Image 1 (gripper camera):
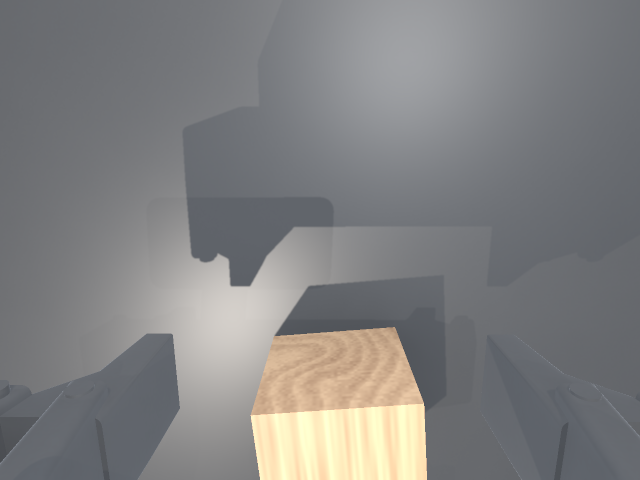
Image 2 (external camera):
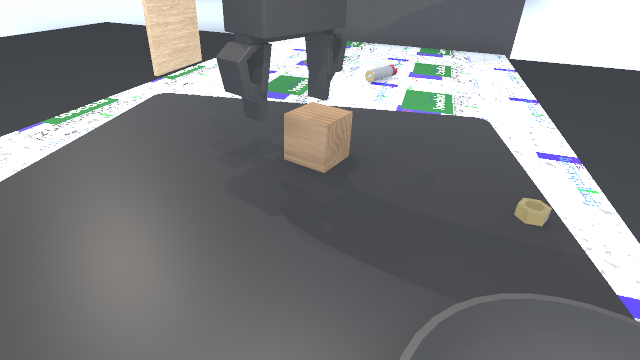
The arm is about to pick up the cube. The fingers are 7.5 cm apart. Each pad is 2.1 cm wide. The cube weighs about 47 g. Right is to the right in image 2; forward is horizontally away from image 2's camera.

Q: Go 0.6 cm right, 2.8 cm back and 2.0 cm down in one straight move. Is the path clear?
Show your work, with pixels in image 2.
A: Path of the gripper's tip: [289, 107] to [294, 140]
Height above the table: 4.1 cm to 2.1 cm
After 2.5 cm, a finger hits the cube at [328, 105].
Answer: No
